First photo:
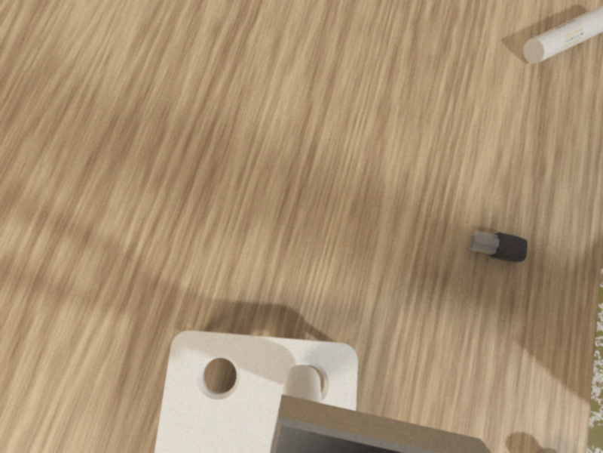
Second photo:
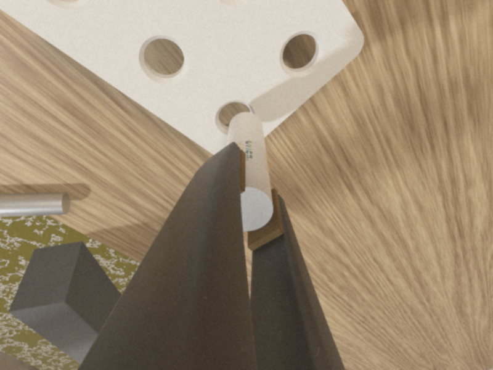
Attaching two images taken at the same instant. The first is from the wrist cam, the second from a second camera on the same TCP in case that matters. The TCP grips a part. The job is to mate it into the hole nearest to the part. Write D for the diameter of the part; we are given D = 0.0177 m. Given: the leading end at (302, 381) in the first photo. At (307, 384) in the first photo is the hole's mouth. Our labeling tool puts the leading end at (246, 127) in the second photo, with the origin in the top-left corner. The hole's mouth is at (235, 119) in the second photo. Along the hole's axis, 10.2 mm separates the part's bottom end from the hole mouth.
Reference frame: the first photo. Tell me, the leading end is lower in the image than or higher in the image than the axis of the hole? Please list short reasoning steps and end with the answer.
Leading end at (302, 381), hole at (307, 384)
Gap along the axis ≈ 10.2 mm
Pushed straight in, it lands at (301, 378)
Its miss has a component of 6.0 px up in the image
Scale that way ≈ 2.06 px/mm
Offset = 6.0 / 2.06 = 2.9 mm
Answer: higher
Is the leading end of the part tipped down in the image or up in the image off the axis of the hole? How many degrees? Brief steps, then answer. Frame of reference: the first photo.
Leading end at (302, 381)
10 mm back along its center line: (301, 390)
If it were straight, that would be at (302, 385)
The difference has a component of 5.6 px down in the image
At about 2.3 px/mm, that's 5.6 / 2.3 = 2.4 mm
Its rear end leans asin(2.4 / 10) = 14° that way, so its leading end points up in the image
Answer: up, 14°
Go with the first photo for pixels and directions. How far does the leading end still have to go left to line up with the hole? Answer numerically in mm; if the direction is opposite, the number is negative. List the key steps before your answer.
Leading end at (302, 381), hole at (307, 384)
Gap along the axis ≈ 10.2 mm
Pushed straight in, it lands at (301, 378)
Its miss has a component of 5.9 px left
Scale that way ≈ 1.93 px/mm
Offset = 5.9 / 1.93 = 3.1 mm
Answer: -3.1
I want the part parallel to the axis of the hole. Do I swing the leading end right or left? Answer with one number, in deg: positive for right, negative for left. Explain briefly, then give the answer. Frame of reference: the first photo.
Leading end at (302, 381)
10 mm back along its center line: (301, 390)
If it were straight, that would be at (302, 385)
The difference has a component of 0.9 px left
At about 2.14 px/mm, that's 0.9 / 2.14 = 0.4 mm
Its rear end leans asin(0.4 / 10) = 2° that way, so its leading end points right
Answer: -2
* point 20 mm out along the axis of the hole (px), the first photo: (309, 391)
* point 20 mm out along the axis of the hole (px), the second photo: (240, 139)
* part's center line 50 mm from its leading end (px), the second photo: (245, 176)
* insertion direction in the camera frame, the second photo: [-0.16, -0.67, 0.72]
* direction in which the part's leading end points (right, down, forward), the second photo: [0.00, -0.53, 0.85]
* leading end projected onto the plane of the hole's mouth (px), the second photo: (243, 117)
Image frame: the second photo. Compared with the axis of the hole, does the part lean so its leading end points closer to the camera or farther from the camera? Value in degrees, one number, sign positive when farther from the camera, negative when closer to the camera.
13
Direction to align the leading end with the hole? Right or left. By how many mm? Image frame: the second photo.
left, 4.2 mm
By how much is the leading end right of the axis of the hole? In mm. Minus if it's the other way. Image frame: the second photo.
4.2
